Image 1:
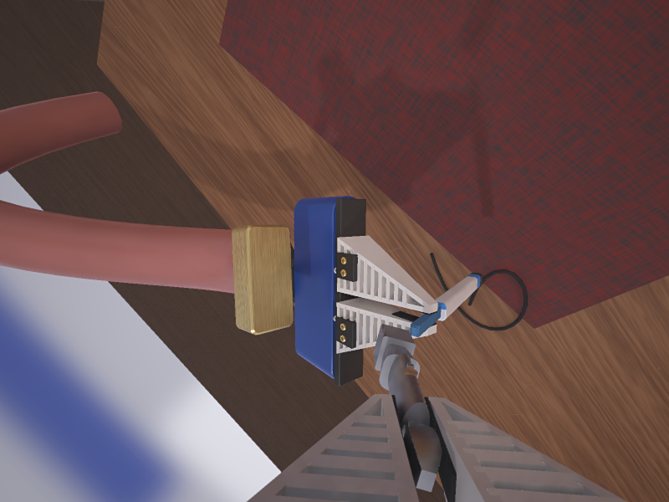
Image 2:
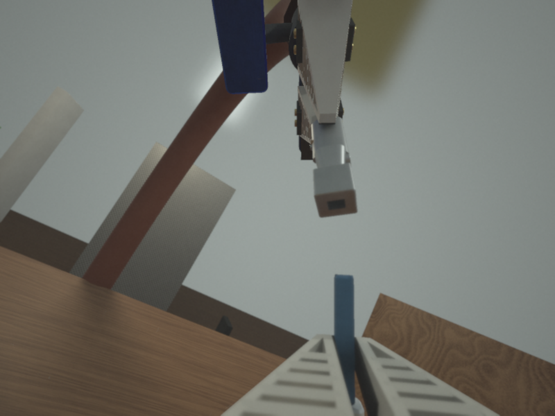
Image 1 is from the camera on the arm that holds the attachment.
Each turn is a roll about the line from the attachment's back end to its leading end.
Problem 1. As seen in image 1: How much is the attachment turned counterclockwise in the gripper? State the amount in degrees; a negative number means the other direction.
-13

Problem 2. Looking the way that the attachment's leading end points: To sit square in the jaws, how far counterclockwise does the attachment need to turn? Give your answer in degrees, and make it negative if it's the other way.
13

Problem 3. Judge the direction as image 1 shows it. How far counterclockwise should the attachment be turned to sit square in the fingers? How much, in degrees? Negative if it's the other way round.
13

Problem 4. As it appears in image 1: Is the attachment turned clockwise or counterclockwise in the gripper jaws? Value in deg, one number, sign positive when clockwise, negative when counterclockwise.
13
